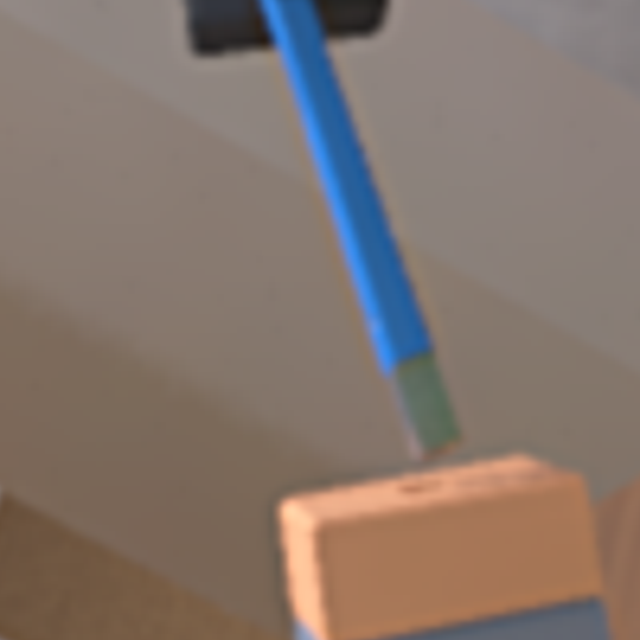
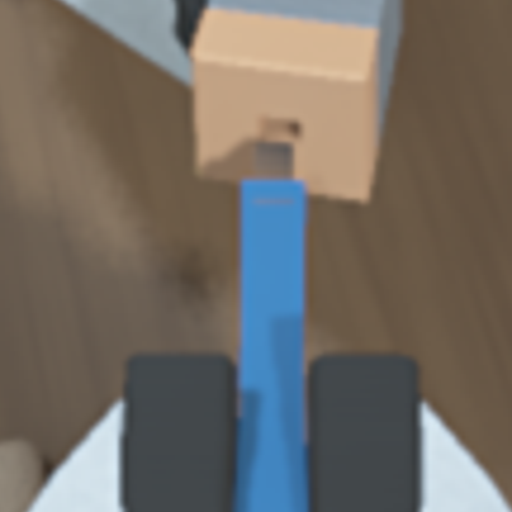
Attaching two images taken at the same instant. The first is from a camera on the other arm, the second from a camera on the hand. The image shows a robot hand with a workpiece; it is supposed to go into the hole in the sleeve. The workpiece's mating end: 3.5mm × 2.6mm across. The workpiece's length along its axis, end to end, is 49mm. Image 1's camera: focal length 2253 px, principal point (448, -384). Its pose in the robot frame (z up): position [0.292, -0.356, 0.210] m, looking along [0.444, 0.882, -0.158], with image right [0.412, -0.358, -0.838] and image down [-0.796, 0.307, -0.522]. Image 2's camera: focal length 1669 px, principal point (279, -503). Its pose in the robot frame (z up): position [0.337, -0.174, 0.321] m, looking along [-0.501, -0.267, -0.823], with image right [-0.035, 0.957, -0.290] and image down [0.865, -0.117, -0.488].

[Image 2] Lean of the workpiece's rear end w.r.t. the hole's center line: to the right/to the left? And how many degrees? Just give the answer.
9.1° right
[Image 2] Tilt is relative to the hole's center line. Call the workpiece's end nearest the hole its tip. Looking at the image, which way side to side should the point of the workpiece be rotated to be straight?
Right
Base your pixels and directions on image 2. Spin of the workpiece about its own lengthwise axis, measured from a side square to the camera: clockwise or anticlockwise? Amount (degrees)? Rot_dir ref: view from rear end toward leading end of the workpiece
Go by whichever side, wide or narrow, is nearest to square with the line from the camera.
Can't tell exactly from this view: probably between 29.0° clockwise and 12.0° anticlockwise. I'd look again from closer, or from another side.
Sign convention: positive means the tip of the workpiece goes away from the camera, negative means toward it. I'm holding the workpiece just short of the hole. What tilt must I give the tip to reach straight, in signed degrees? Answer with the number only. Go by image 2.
-11.6
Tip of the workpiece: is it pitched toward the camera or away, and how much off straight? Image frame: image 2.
Away, 11.6°
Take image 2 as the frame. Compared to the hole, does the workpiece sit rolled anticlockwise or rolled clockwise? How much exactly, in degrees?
Unclear from this view: somewhere between 22.0° clockwise and 8.0° anticlockwise. I'd look again from closer, or from another side.
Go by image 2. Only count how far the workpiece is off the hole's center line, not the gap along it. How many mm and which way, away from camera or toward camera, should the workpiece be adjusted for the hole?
1 mm toward the camera.
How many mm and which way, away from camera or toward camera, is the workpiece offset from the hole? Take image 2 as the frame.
1 mm away from the camera.
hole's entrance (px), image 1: (425, 487)
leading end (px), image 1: (440, 452)
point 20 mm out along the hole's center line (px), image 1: (375, 144)
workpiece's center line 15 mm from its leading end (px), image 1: (358, 211)
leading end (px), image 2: (273, 154)
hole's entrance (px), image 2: (279, 130)
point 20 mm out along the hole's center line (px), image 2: (232, 312)
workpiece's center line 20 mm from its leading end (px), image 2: (272, 313)
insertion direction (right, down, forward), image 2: [0.20, -0.42, 0.89]
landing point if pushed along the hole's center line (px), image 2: (277, 139)
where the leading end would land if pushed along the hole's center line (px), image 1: (444, 483)
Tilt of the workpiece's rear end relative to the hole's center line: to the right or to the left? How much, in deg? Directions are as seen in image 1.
10.9° left
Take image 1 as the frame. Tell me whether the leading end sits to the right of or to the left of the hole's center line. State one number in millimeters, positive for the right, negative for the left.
1
